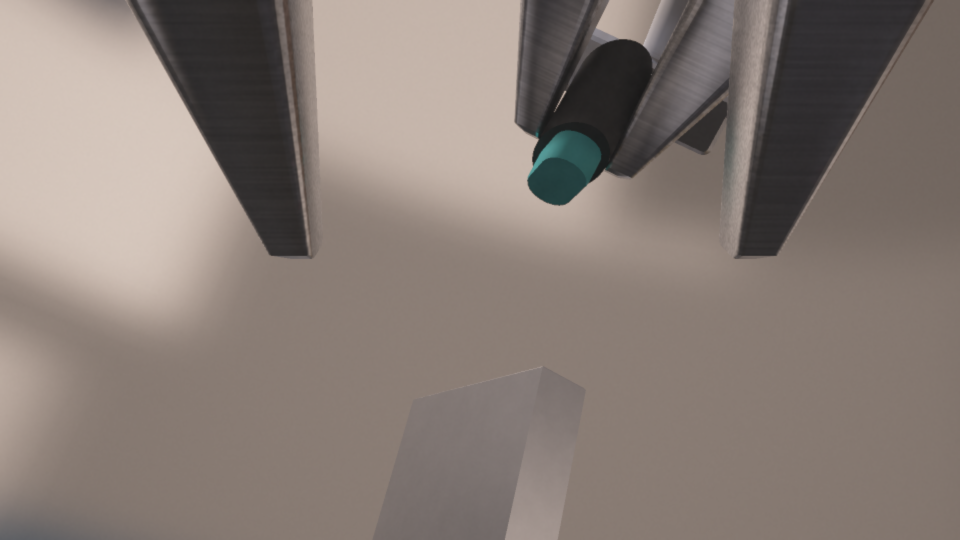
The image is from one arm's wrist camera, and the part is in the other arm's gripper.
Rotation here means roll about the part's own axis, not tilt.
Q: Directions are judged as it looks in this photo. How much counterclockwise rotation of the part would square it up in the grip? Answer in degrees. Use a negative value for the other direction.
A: 13
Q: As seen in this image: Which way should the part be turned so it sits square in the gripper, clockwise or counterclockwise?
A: counterclockwise
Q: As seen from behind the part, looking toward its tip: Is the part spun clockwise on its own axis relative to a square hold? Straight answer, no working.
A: no
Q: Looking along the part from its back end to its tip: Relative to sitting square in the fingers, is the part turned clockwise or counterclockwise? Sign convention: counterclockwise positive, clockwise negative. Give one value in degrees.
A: 13
